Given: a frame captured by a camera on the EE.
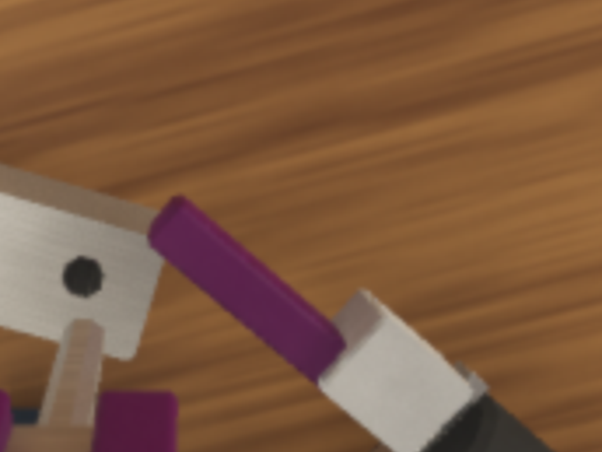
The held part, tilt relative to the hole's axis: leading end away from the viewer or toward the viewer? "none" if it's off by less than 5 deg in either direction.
none
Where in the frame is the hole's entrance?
(83, 277)
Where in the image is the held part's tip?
(84, 338)
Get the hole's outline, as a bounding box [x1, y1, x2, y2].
[62, 257, 104, 297]
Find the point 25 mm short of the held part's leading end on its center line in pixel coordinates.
(74, 380)
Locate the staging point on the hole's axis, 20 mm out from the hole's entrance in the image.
(78, 301)
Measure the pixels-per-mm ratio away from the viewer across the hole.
3.9
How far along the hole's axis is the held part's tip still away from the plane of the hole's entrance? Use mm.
Hard to tell at this size: roughly 39 to 67 mm. A closer look would help.
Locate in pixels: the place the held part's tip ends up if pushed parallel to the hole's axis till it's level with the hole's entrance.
(94, 281)
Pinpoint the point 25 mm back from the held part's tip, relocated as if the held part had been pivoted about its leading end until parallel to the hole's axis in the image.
(76, 381)
